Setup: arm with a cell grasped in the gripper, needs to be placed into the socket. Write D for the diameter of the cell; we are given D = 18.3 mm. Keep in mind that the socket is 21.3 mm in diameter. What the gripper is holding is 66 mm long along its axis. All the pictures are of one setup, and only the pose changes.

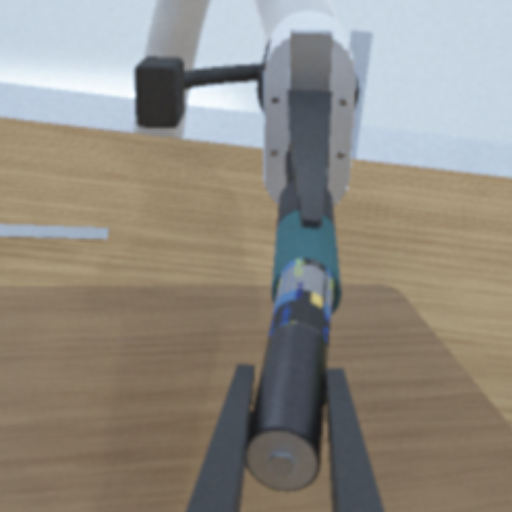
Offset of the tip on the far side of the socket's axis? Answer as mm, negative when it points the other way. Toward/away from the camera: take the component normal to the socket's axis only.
-6.1
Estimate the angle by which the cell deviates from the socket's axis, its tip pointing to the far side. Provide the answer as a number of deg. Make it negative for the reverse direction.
0.2
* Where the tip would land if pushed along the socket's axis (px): [306, 279]

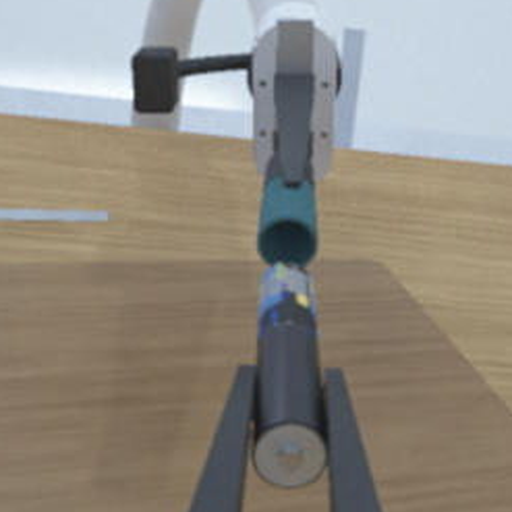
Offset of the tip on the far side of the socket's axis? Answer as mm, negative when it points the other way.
-2.8
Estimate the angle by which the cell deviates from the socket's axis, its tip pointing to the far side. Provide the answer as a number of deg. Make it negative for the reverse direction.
3.3
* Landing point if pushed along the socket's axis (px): [287, 238]

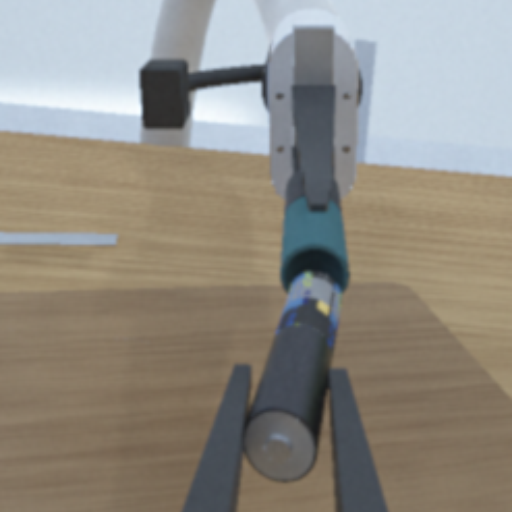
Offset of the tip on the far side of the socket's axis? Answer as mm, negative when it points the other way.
5.1
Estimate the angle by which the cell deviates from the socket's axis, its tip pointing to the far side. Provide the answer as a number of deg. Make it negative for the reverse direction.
7.5
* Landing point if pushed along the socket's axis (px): [315, 289]

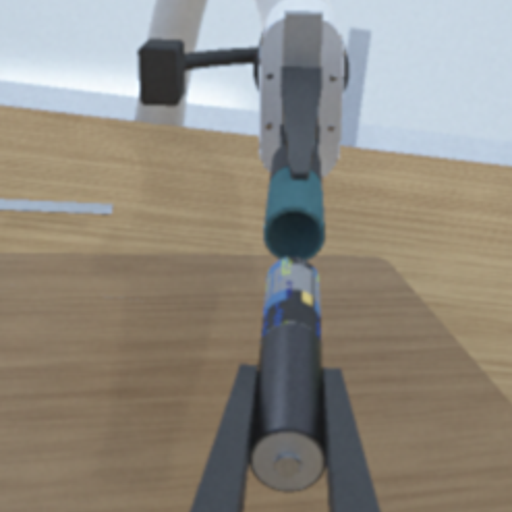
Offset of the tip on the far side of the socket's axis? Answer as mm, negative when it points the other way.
0.0
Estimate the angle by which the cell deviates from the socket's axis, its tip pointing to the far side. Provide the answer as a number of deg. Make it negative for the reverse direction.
0.0
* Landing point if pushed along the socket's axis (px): [294, 235]

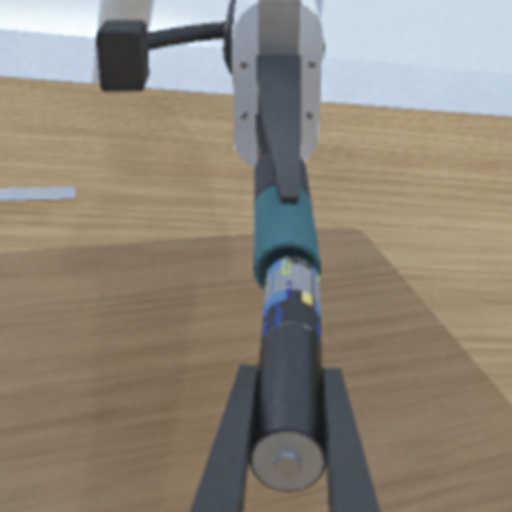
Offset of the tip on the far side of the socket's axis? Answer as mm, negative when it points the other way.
-3.3
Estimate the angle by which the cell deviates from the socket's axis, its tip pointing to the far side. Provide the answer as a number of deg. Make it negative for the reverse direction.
7.3
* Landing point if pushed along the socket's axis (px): [291, 263]

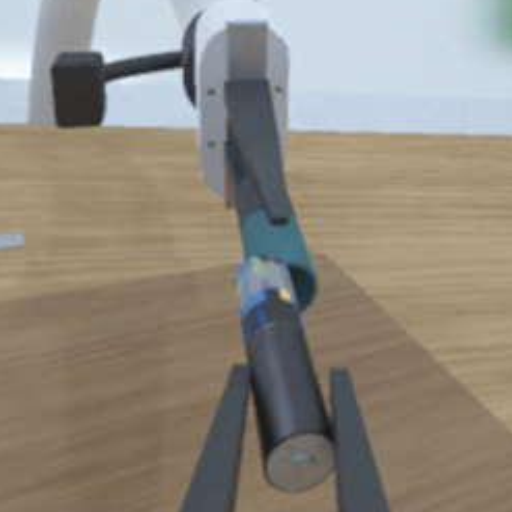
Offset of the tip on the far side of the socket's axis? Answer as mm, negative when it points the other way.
-12.6
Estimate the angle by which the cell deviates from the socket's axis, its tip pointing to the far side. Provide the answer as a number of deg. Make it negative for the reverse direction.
1.4
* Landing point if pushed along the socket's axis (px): [259, 269]

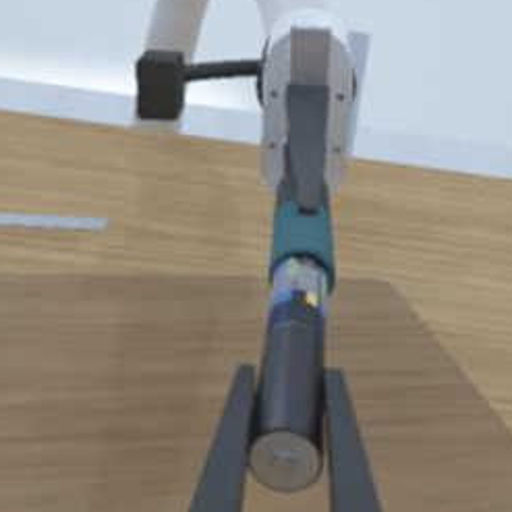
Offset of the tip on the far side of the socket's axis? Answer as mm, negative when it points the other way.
-5.5
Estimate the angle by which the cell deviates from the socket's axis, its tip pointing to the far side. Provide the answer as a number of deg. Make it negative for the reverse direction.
0.0
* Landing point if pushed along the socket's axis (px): [300, 265]

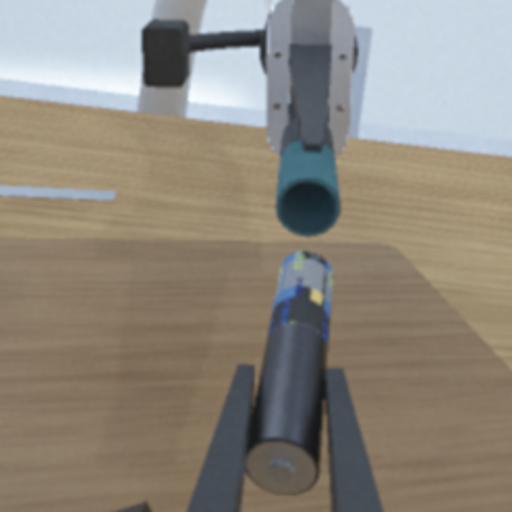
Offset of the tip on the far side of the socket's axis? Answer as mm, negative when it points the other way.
12.8
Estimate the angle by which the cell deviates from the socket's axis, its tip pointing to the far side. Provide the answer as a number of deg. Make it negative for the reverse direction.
-4.7
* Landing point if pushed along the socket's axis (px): [306, 238]
